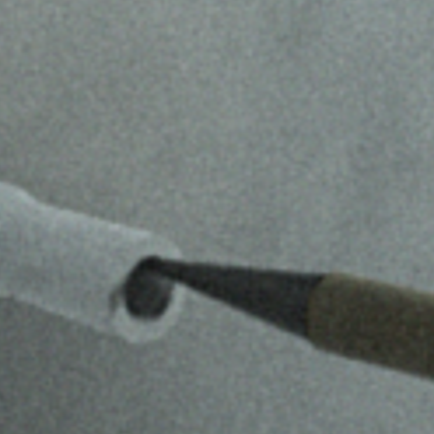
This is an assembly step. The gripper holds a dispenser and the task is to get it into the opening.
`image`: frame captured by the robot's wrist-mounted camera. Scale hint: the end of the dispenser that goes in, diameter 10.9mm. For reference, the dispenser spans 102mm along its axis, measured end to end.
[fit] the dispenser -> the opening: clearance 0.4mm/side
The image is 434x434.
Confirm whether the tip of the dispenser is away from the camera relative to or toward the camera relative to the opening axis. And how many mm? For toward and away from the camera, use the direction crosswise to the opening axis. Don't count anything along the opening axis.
Toward, 2.7 mm
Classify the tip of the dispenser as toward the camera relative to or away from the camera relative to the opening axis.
Toward
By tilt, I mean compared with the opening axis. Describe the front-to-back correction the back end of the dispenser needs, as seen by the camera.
Leaning toward the camera
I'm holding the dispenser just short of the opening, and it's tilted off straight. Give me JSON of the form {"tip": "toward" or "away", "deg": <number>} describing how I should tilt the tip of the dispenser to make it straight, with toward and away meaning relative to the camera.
{"tip": "away", "deg": 4}
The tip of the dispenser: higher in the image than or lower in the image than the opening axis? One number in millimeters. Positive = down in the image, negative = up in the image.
-4.2
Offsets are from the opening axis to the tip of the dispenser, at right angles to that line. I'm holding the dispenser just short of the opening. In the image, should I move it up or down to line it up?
down
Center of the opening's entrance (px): (149, 289)
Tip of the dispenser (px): (150, 263)
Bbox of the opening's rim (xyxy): [123, 254, 174, 324]
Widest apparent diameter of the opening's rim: 71 px
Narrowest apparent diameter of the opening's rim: 49 px
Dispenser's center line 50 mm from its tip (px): (424, 334)
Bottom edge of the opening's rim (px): (140, 324)
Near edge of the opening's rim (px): (125, 283)
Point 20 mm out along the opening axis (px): (239, 316)
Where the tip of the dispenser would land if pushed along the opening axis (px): (145, 261)
